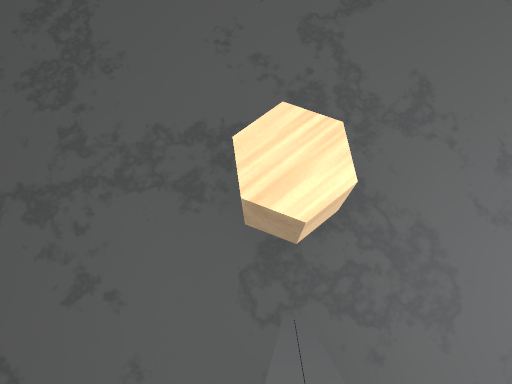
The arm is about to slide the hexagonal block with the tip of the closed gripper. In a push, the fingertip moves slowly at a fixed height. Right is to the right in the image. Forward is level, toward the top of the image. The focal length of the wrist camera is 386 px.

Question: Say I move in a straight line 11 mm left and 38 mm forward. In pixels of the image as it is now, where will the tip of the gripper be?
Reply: (257, 206)

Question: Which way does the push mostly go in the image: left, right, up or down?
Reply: up

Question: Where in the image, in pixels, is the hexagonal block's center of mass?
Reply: (289, 177)

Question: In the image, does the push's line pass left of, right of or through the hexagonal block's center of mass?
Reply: Left of it

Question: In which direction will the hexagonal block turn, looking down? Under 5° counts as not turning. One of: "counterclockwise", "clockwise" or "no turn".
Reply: clockwise
